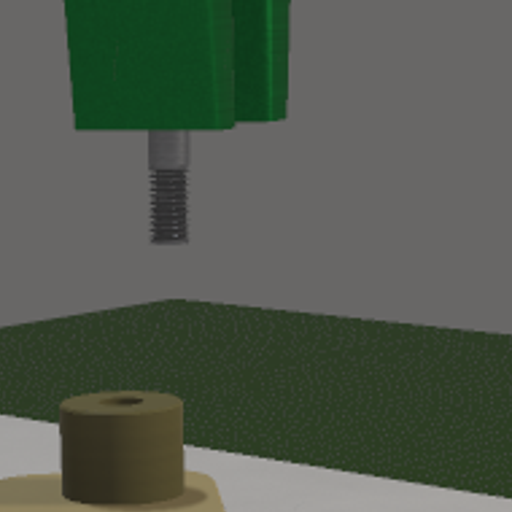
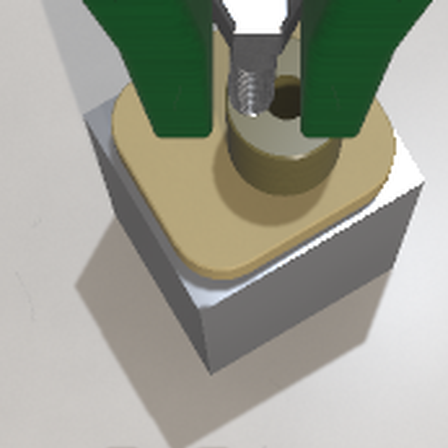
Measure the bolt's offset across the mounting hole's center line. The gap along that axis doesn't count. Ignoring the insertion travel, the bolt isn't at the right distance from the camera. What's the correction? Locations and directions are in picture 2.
Move it farther from the camera.

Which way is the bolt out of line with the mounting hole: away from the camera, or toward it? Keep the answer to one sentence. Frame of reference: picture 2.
It is out of line toward the camera.

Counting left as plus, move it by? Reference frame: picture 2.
-5.0 mm

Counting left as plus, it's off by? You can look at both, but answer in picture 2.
5.0 mm

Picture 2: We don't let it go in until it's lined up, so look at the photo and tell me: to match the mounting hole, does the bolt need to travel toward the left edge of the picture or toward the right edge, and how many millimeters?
Toward the right edge, 5.0 mm

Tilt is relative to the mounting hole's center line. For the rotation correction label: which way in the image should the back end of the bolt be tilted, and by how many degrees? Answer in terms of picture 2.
Left, 2°
